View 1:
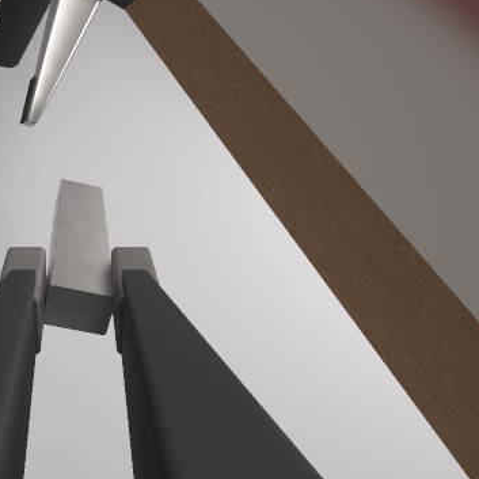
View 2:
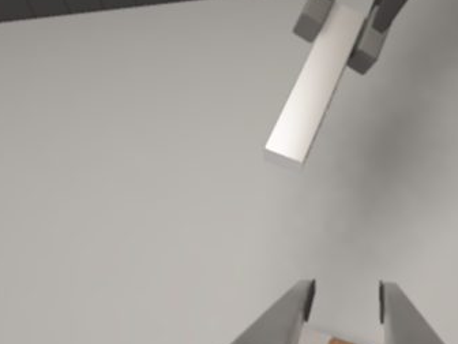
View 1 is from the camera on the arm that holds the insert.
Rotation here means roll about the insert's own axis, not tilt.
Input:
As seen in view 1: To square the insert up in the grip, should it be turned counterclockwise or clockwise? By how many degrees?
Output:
counterclockwise, 12.5°
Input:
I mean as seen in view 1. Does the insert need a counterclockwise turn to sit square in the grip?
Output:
yes
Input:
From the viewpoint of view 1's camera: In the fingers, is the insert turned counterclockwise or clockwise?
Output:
clockwise
